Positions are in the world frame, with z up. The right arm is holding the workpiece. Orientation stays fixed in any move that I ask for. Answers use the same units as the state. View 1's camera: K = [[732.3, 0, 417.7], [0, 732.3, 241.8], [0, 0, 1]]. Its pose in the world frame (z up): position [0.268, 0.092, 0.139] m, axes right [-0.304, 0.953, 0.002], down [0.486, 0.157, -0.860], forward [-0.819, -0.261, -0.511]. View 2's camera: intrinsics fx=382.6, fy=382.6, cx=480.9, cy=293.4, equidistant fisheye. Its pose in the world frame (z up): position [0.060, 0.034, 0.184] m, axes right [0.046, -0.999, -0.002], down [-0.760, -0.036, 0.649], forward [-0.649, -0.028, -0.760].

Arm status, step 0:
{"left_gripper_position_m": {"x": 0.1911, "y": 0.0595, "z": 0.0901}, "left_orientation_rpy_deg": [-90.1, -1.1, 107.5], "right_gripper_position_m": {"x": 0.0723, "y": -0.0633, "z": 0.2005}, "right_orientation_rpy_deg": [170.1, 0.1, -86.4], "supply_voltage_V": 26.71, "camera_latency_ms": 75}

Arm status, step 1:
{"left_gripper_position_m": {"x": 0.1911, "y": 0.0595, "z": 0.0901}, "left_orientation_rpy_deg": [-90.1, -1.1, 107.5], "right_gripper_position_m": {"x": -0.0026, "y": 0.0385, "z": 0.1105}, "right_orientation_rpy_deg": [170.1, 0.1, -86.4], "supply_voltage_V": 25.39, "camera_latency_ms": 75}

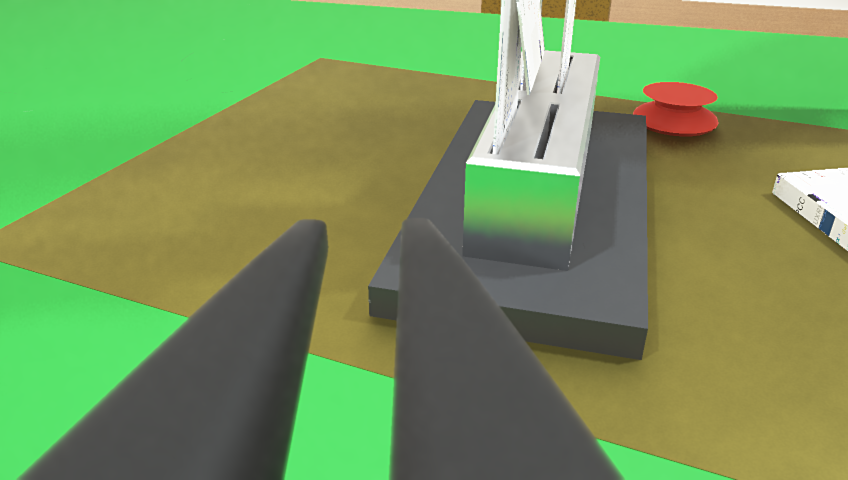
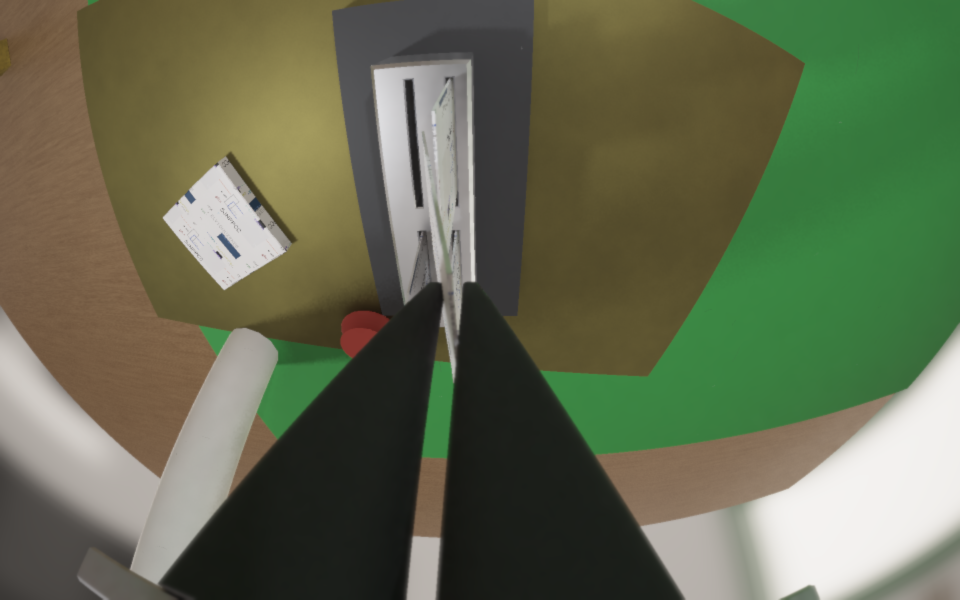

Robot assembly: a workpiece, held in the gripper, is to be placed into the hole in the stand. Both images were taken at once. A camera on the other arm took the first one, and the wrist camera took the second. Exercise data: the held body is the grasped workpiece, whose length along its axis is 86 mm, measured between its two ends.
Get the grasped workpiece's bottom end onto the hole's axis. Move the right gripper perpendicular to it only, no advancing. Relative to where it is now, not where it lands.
{"x": 0.0152, "y": 0.0080, "z": 0.0000}

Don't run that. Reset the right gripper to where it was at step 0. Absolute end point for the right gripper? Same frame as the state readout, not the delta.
{"x": 0.0723, "y": -0.0633, "z": 0.2005}

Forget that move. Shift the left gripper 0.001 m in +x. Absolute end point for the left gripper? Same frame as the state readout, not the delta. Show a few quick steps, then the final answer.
Now at {"x": 0.1911, "y": 0.0595, "z": 0.0901}
Move by {"x": 0.0010, "y": 0.0000, "z": 0.0000}
x: 0.1911 + 0.0010 = 0.1921
y: 0.0595 + 0.0000 = 0.0595
z: 0.0901 + 0.0000 = 0.0901
=> {"x": 0.1921, "y": 0.0595, "z": 0.0901}
